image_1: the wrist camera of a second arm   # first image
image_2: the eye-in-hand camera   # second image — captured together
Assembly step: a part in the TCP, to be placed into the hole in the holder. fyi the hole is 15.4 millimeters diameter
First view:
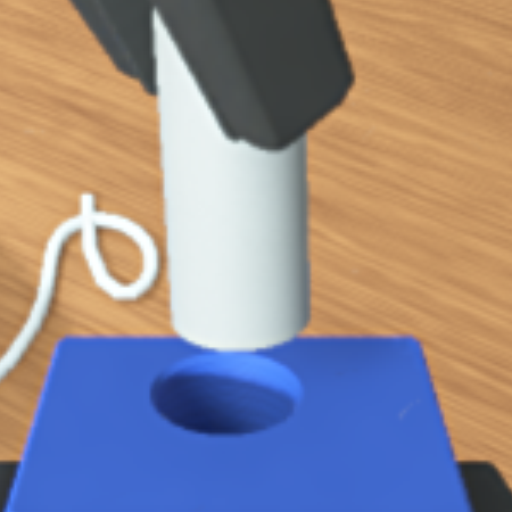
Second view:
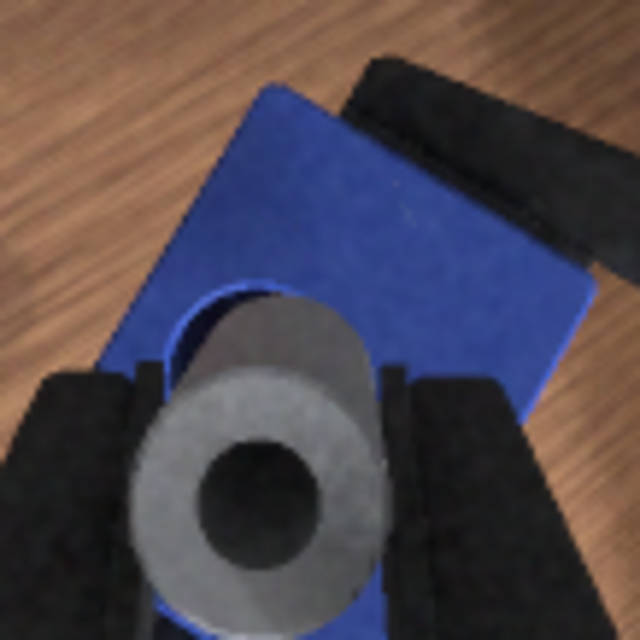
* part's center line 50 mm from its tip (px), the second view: (260, 497)
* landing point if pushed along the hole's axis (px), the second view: (283, 374)
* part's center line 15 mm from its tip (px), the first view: (235, 182)
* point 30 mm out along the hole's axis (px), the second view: (252, 421)
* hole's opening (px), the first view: (226, 391)
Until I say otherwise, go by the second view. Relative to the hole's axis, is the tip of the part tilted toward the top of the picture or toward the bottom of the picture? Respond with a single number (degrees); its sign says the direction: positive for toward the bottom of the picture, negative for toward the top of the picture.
-1
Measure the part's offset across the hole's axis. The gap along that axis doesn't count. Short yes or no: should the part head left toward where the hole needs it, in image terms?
Yes
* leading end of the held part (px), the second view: (284, 386)
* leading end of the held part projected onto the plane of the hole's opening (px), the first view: (241, 400)
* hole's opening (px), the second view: (256, 380)
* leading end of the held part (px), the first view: (241, 315)
